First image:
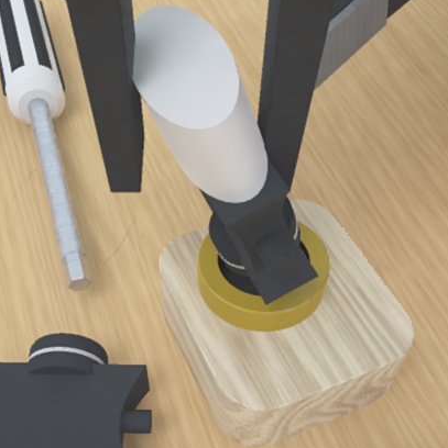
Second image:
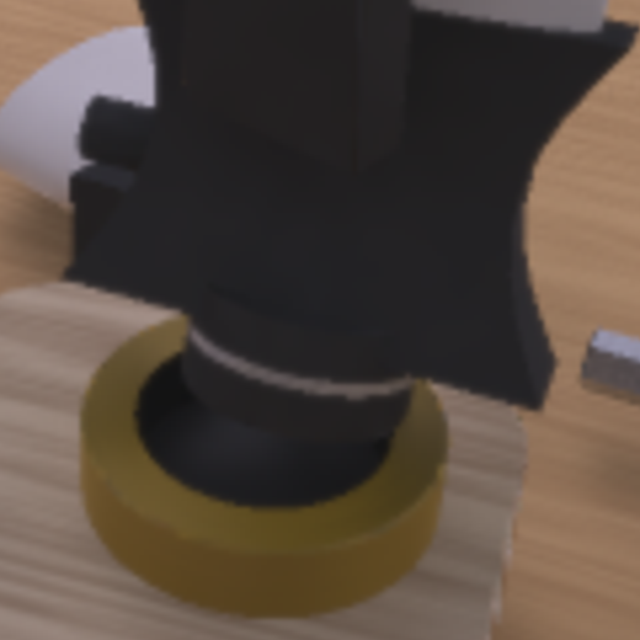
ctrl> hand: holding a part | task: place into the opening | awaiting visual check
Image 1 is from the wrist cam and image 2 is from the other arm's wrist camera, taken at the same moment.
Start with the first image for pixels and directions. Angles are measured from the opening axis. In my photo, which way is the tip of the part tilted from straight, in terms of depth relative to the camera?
Away from the camera
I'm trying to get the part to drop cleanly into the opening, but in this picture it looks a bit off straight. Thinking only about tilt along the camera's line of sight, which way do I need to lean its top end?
Away from the camera
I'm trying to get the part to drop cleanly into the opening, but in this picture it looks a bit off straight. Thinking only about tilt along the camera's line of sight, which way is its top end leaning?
Toward the camera
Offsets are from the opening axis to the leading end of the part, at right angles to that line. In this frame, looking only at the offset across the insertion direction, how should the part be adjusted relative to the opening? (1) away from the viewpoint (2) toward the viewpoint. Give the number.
2
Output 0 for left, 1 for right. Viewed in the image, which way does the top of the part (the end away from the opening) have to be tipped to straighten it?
1
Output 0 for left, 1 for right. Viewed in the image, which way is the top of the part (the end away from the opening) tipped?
0
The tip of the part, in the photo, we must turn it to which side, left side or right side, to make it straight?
left
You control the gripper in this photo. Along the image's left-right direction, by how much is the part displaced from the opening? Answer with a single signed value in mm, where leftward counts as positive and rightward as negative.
+1.3 mm
